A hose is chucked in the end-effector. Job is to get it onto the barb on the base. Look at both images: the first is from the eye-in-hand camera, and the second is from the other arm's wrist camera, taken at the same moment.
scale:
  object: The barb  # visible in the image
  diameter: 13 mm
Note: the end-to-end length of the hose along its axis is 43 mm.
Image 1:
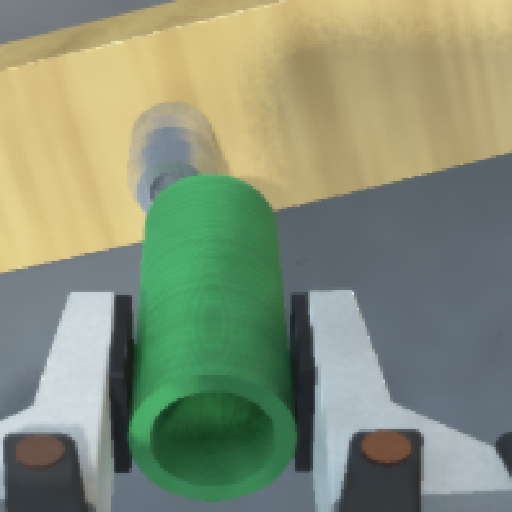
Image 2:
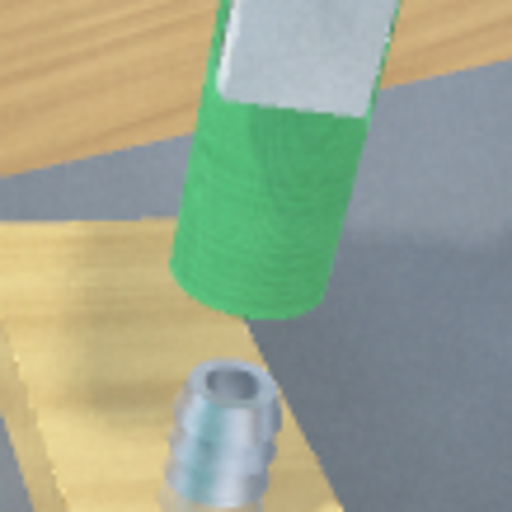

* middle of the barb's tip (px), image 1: (172, 192)
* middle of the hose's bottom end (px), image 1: (210, 231)
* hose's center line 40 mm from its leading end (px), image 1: (212, 420)
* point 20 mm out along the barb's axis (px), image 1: (171, 265)
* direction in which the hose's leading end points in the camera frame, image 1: [-0.01, -0.37, 0.93]
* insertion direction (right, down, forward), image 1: [-0.02, -0.34, 0.94]
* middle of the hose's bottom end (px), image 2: (247, 276)
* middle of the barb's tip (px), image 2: (233, 383)
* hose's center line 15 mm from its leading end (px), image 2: (274, 156)
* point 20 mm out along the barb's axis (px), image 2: (262, 229)
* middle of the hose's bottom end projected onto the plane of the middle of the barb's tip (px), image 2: (232, 358)
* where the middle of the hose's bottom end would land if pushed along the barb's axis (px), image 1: (208, 193)
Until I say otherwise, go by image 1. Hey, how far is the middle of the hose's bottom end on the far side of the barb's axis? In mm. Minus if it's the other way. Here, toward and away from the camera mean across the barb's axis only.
+0.1
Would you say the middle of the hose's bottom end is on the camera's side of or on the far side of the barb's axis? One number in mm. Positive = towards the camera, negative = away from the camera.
-0.1
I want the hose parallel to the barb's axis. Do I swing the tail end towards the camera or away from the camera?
towards
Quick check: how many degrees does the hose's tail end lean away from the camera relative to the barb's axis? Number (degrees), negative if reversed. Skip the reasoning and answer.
+1.8
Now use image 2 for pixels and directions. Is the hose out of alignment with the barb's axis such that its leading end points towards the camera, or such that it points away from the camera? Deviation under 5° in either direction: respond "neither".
neither
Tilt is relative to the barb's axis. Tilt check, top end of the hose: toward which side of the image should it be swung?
Left
